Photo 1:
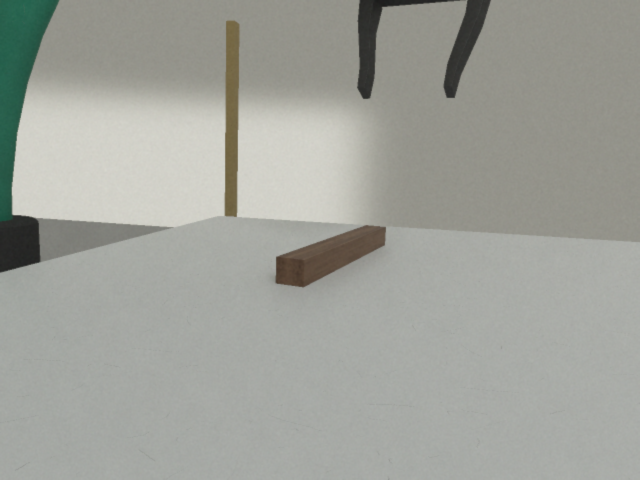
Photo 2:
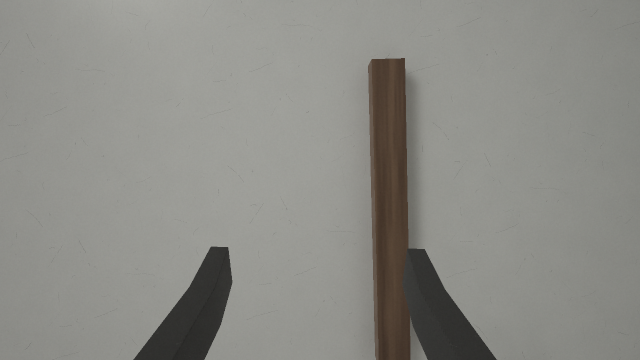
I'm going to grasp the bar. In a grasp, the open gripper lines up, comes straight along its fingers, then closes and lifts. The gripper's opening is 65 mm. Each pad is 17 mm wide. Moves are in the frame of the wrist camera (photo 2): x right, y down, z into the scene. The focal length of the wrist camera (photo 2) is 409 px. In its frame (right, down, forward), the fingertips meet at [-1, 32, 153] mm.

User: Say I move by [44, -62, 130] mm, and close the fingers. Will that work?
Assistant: Yes
